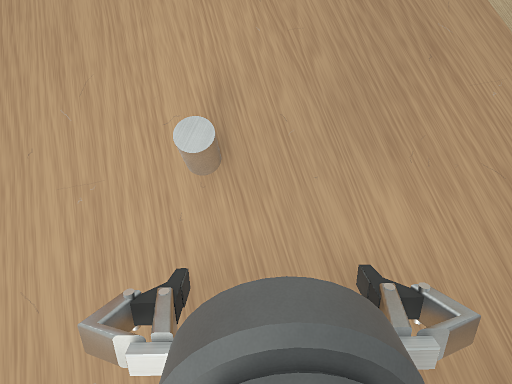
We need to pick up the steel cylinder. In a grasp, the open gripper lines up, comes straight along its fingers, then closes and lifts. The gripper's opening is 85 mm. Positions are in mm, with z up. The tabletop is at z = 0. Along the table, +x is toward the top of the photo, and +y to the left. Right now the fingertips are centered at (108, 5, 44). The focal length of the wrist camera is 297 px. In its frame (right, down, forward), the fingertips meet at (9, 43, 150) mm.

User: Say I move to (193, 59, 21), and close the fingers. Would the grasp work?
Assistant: Yes

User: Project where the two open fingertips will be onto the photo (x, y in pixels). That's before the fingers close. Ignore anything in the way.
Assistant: (125, 149) and (251, 147)

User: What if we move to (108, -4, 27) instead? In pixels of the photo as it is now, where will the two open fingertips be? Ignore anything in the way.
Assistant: (211, 280) and (362, 276)

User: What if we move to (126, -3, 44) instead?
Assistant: (206, 243) and (368, 240)

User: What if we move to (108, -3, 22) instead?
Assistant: (211, 280) and (359, 277)
